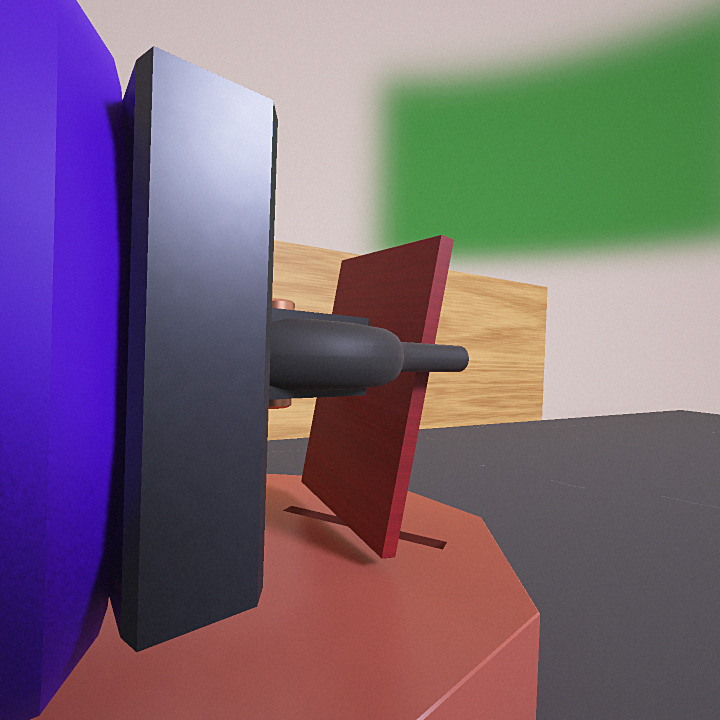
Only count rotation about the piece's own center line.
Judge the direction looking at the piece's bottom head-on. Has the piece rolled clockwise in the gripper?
no
